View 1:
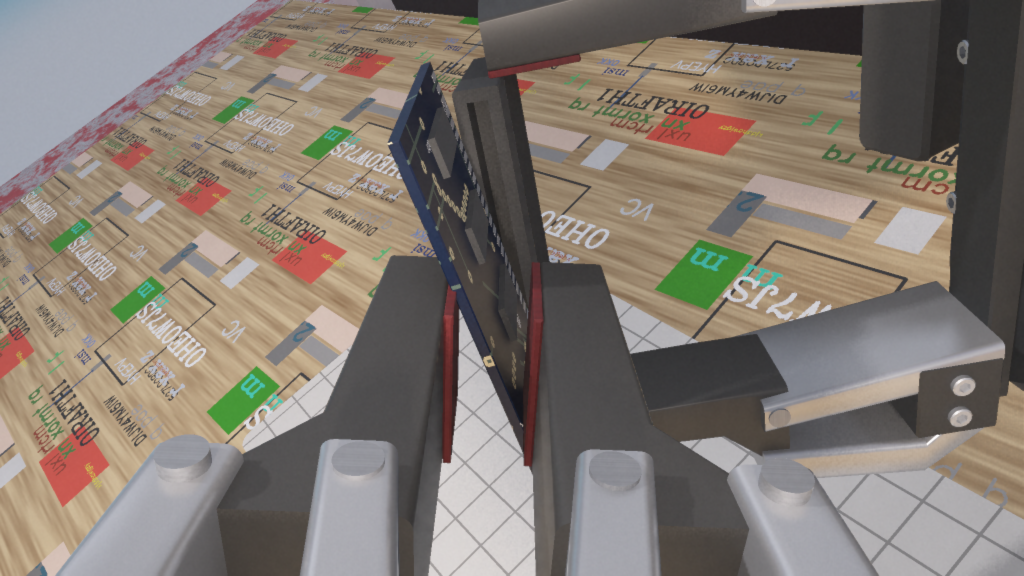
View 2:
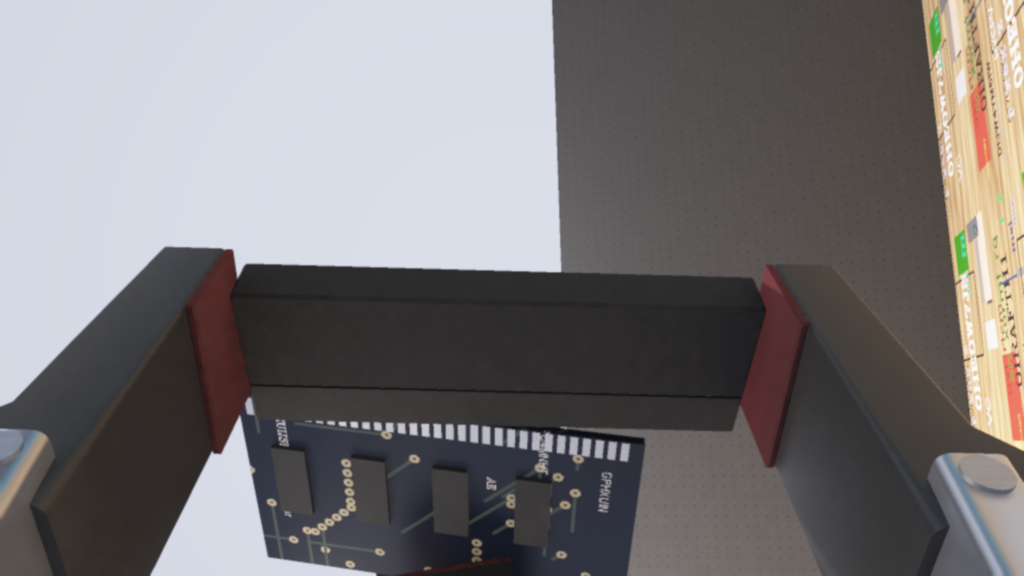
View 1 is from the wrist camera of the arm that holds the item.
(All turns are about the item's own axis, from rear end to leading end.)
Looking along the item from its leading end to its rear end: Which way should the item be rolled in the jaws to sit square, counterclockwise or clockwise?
counterclockwise
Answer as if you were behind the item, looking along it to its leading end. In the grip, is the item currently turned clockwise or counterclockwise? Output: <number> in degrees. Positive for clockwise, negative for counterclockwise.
-22
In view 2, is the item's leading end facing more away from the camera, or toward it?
toward
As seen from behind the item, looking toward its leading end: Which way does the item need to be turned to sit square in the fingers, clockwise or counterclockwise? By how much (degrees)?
clockwise, 22°
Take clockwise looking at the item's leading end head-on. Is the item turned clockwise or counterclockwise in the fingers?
clockwise
